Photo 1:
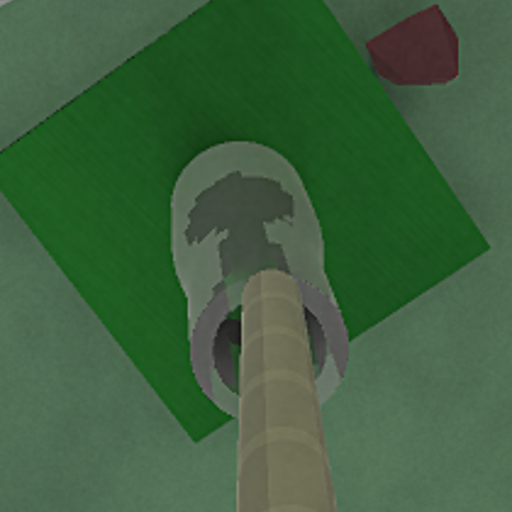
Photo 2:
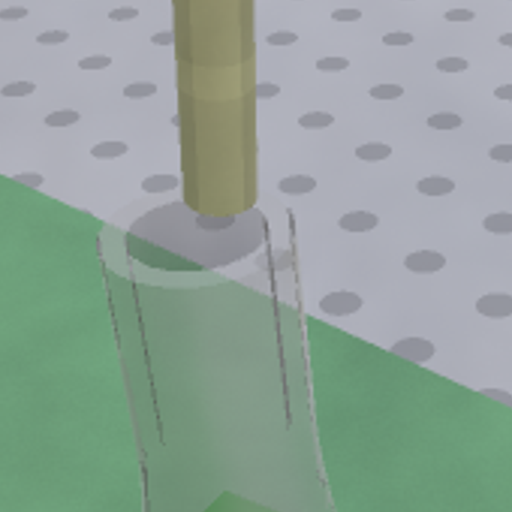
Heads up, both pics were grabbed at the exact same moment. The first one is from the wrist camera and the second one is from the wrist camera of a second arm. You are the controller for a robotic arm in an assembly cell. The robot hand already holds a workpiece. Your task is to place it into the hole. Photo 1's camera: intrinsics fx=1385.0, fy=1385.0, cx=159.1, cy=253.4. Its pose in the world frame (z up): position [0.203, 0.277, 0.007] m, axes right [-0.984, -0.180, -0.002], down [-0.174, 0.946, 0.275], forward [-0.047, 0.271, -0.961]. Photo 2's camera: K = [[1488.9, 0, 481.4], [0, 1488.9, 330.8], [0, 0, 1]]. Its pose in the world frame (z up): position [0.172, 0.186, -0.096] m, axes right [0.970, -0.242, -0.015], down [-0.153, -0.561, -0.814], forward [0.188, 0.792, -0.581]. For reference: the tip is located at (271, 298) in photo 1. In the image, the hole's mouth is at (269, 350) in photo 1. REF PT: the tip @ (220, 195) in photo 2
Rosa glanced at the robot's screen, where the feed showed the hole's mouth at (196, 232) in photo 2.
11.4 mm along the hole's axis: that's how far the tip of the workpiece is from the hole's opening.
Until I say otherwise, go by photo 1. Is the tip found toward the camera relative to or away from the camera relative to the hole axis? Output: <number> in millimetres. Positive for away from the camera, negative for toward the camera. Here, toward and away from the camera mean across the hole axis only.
-12

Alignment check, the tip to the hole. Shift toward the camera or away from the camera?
Away

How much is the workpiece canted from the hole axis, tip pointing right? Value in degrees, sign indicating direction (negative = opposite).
2.2

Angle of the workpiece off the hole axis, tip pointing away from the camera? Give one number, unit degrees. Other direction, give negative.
6.2

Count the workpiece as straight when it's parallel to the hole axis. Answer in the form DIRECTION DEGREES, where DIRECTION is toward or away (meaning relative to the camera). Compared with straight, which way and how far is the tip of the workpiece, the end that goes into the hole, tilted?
away 6.2
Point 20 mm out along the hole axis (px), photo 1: (280, 400)
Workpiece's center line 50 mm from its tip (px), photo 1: (278, 398)
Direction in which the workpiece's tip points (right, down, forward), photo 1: [0.06, -0.18, 0.98]
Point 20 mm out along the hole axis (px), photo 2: (174, 83)
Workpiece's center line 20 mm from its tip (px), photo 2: (214, 34)
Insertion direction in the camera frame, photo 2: [0.02, 0.81, 0.58]
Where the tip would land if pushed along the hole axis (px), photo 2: (231, 280)
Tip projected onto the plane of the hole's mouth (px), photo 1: (265, 274)

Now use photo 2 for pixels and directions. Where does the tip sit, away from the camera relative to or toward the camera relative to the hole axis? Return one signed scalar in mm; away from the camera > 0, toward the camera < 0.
-12

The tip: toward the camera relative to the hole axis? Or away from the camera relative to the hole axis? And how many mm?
Toward, 12 mm

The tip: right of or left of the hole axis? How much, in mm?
Right, 3 mm
